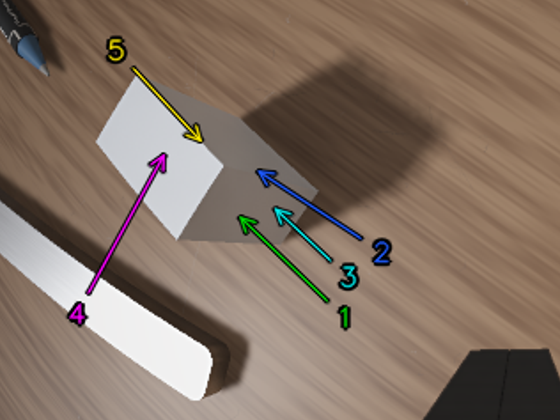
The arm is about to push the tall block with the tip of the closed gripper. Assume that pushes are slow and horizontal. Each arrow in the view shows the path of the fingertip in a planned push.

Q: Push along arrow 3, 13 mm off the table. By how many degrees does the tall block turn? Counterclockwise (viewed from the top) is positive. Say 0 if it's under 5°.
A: 0
